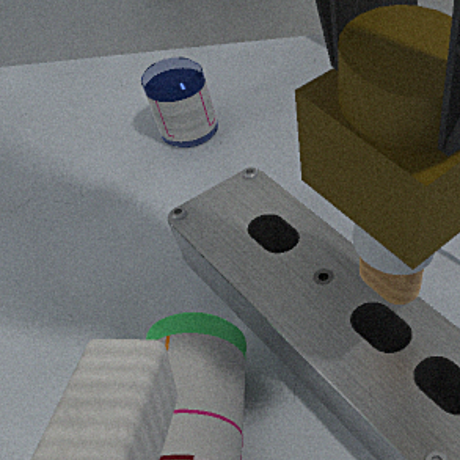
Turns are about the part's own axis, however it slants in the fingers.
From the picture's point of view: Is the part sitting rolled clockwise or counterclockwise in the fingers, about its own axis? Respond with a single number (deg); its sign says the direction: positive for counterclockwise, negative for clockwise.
+3

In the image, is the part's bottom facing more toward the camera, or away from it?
Away

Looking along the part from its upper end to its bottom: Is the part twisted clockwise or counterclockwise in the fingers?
Counterclockwise

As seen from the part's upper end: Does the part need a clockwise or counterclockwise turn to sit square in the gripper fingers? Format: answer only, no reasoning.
Clockwise
